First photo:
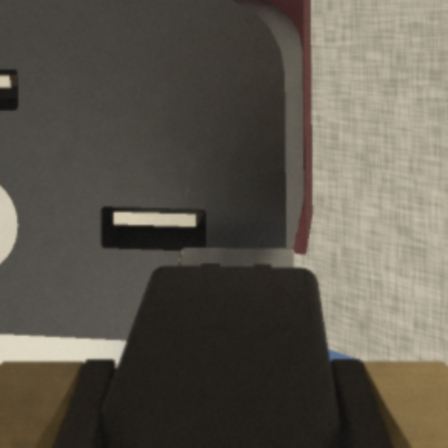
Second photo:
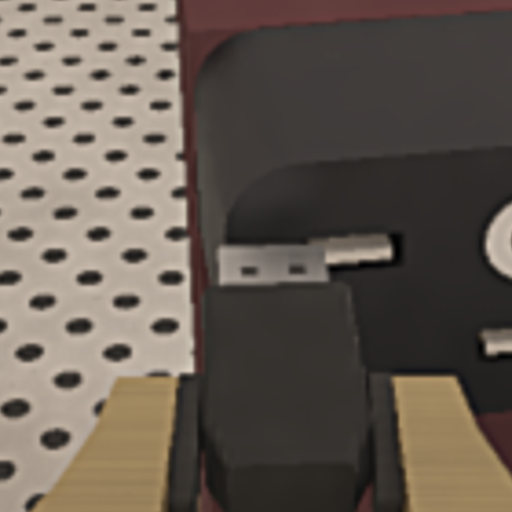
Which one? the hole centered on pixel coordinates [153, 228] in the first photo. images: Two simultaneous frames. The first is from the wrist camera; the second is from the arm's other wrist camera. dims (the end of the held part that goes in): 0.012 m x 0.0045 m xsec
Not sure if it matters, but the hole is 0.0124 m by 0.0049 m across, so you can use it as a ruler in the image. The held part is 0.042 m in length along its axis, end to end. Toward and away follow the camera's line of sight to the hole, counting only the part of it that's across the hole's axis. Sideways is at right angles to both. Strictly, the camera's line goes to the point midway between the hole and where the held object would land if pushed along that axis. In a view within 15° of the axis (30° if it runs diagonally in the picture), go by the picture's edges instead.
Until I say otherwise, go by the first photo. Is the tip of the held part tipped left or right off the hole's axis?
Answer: Left

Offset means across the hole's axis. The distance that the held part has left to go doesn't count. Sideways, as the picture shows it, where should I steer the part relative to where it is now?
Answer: Further left

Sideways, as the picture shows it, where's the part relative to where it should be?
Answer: Too far right

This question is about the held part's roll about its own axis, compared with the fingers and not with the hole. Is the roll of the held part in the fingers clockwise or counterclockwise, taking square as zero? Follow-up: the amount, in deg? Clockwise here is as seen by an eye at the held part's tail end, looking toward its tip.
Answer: Counterclockwise, 0.3°

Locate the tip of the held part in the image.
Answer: [238, 268]

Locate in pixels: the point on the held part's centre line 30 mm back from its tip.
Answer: [223, 419]

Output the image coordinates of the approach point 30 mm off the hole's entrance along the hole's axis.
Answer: [67, 329]

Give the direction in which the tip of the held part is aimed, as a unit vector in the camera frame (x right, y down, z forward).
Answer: [0.05, -0.05, 1.00]

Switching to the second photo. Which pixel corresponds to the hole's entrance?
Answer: [353, 253]

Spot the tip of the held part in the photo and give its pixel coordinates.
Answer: [271, 261]

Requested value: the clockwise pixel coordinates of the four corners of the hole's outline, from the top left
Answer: [301, 241], [404, 231], [403, 266], [301, 275]

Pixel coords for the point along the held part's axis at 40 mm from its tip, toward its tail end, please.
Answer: [290, 484]

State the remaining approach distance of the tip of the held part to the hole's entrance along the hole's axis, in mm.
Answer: 4 mm

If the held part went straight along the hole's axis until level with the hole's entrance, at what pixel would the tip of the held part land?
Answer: [266, 241]

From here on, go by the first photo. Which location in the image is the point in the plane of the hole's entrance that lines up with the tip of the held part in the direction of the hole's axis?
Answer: [243, 256]

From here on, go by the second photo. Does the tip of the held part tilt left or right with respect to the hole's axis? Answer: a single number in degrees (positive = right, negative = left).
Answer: 4.5

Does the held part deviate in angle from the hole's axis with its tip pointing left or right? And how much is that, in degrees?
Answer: Right, 4.5°

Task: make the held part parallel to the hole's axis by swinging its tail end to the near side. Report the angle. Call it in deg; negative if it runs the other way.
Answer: -4.2

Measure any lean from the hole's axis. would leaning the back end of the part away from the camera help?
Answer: yes
